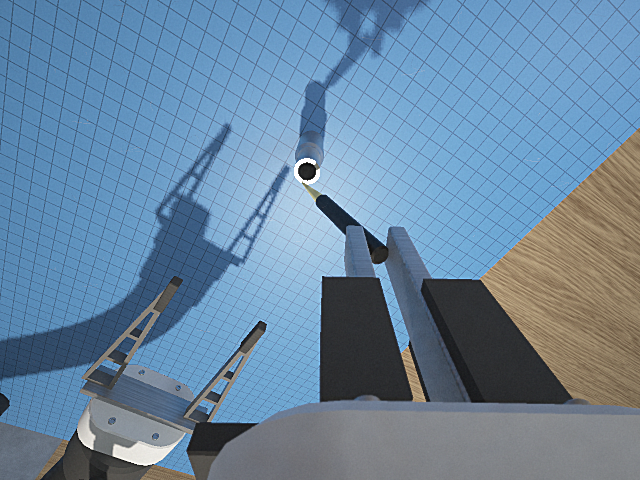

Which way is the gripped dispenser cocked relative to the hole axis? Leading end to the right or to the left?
Left

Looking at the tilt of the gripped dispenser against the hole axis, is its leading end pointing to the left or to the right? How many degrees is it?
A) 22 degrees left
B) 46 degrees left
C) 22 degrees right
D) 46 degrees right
A

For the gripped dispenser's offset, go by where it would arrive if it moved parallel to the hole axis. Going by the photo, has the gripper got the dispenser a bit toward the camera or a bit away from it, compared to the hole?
A bit away from the camera, 8 mm.

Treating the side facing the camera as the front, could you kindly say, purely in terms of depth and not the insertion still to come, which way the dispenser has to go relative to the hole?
Toward the front

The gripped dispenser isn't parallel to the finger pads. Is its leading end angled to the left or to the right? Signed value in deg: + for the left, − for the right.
22
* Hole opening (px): x=307, y=171
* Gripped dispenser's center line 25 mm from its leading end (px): x=314, y=193
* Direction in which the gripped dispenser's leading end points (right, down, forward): [-0.37, -0.45, 0.81]
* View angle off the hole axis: 16 degrees
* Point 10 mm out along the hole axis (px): x=306, y=175
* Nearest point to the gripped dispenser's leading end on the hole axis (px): x=306, y=172
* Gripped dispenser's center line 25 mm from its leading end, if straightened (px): x=300, y=194
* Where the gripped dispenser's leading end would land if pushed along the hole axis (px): x=302, y=181
